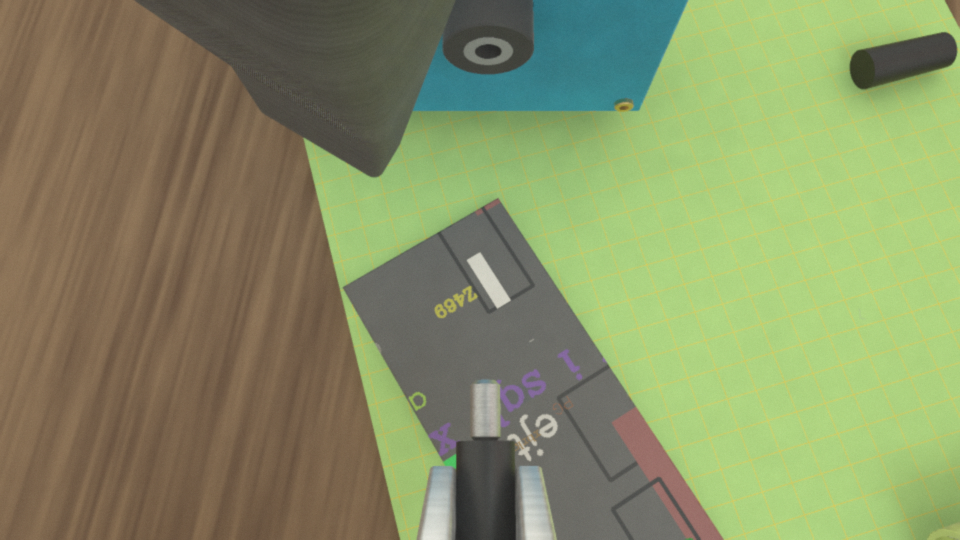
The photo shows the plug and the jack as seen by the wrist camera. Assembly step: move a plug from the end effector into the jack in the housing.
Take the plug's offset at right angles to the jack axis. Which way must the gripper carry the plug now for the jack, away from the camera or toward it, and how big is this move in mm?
Toward the camera, 0.9 mm.

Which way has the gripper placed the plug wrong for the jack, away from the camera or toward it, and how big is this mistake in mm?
Away from the camera, 0.9 mm.

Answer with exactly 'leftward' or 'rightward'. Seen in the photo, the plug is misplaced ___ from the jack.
leftward

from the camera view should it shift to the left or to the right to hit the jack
to the right

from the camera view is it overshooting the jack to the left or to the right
to the left
